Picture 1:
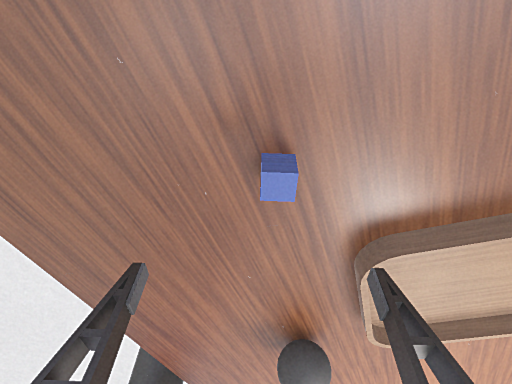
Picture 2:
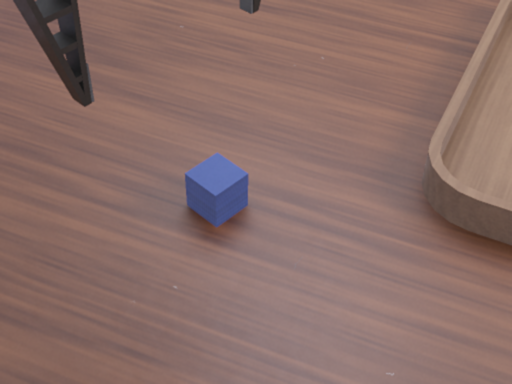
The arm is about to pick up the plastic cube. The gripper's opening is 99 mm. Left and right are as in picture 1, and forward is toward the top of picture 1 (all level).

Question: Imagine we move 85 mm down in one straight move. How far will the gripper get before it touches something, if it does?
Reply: All the way

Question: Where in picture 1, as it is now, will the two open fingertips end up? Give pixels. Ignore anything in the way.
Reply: (186, 165) and (333, 168)

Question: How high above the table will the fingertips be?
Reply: 19 mm
